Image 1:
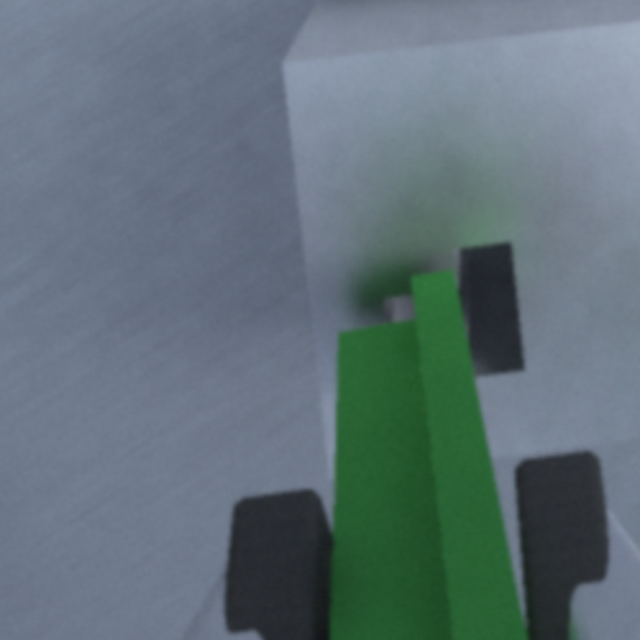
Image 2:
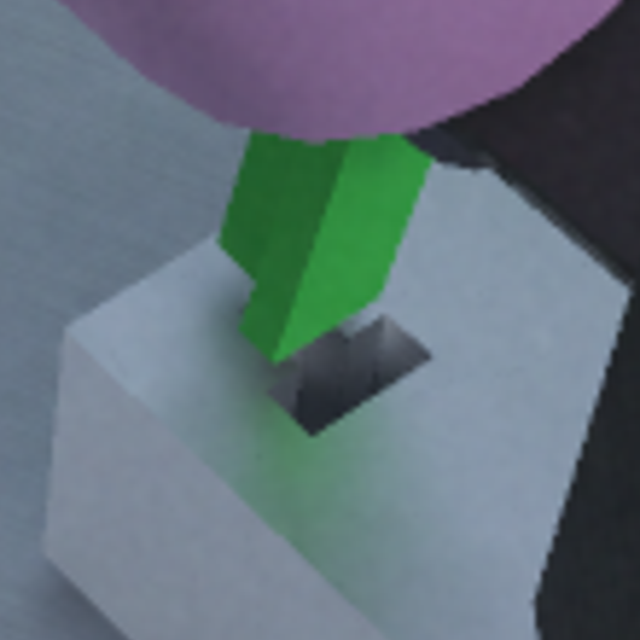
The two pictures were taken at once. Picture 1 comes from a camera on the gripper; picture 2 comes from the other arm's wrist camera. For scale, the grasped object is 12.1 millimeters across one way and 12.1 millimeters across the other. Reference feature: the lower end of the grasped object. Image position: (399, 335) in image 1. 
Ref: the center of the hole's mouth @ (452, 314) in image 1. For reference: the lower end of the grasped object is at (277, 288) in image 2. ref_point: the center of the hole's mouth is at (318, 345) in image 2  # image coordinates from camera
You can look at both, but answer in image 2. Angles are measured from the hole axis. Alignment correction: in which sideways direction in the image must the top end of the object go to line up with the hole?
Left
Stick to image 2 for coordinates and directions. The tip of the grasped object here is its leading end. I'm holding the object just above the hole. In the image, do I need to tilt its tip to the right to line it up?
Yes
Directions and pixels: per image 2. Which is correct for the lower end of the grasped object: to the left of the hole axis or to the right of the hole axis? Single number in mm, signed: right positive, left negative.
-4.2
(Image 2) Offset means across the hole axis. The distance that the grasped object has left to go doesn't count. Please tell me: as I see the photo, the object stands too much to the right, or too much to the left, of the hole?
Too much to the left
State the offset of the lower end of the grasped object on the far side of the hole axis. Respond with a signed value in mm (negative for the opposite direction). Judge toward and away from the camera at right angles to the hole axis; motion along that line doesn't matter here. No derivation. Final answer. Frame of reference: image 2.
3.3
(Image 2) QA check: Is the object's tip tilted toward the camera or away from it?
The tip is tilted 2.4° away from the camera.
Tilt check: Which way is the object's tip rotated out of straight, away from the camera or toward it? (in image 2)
The tip is rotated 2.4° away from the camera.
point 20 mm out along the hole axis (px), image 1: (448, 426)
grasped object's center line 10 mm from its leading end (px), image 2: (302, 214)
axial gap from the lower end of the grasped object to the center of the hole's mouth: 2.4 mm
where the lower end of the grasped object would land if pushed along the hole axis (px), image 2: (273, 307)
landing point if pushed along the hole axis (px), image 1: (401, 323)
